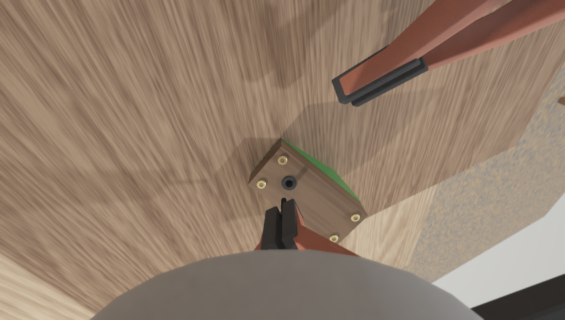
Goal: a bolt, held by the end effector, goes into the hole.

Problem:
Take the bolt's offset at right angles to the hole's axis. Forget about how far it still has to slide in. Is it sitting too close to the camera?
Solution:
No
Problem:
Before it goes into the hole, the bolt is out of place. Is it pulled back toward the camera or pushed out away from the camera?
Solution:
Pushed out
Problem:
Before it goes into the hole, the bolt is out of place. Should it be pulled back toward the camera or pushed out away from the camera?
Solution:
Pulled back
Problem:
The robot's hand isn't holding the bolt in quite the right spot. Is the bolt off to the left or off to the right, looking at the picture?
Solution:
It's off to the left.
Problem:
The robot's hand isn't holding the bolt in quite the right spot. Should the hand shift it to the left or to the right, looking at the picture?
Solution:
It should shift it to the right.
